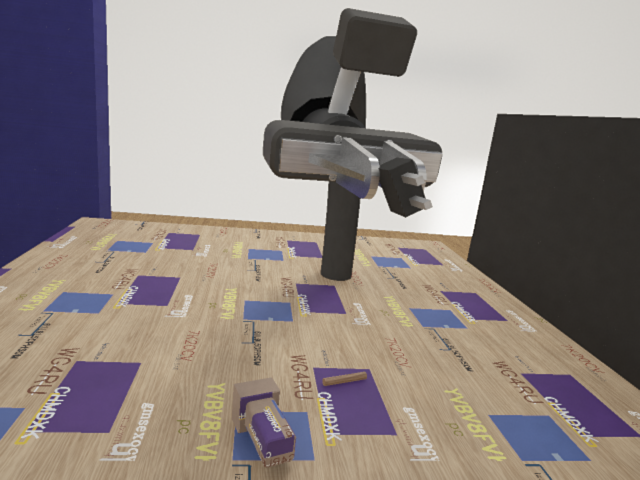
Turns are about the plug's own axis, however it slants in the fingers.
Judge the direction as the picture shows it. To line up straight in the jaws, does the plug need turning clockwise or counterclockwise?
clockwise
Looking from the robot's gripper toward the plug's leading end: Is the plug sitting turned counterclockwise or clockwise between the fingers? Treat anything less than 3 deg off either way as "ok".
clockwise
